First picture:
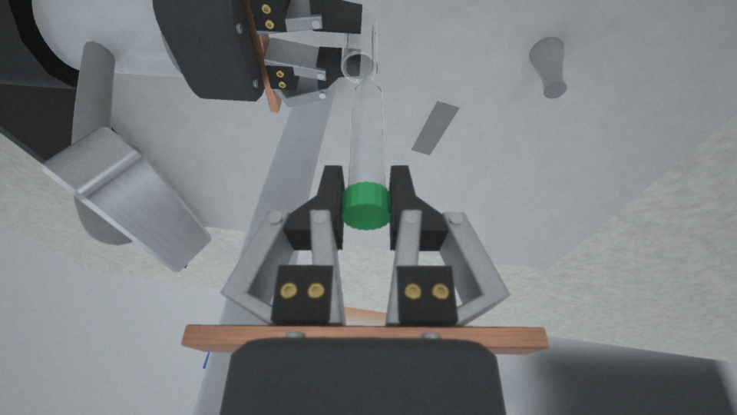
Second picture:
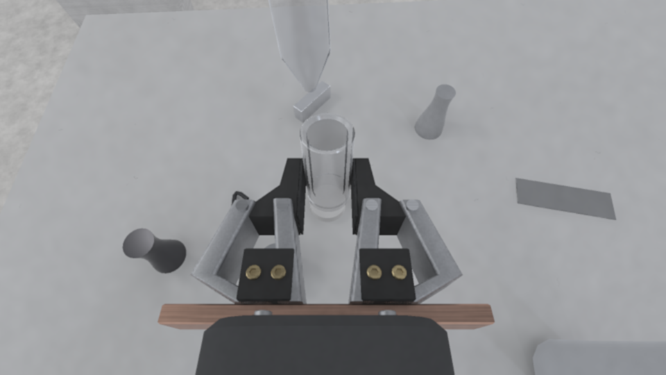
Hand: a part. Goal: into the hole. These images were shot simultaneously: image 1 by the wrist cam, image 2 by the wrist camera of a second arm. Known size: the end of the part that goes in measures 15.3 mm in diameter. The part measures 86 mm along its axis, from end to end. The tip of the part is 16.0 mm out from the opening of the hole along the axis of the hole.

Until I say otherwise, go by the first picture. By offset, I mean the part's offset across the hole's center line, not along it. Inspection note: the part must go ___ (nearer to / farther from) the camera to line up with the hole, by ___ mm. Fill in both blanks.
Farther from, 5.5 mm
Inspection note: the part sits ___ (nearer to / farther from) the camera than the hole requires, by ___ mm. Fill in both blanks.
Nearer to, 5.5 mm
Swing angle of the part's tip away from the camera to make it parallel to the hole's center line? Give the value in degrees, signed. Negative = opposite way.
-2.6
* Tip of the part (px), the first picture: [367, 78]
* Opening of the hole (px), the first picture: [359, 68]
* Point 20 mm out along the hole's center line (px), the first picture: [358, 92]
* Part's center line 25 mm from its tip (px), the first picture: [367, 110]
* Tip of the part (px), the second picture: [310, 88]
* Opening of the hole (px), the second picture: [327, 131]
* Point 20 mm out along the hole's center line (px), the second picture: [326, 88]
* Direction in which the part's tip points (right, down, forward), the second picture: [0.05, 0.54, 0.84]
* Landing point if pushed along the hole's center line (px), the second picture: [313, 122]
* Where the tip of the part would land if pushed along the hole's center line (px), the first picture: [368, 59]
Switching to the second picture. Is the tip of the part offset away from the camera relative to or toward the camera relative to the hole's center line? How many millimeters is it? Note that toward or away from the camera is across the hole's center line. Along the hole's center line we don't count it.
Away, 5.0 mm
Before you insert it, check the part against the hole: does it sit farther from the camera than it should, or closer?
Farther
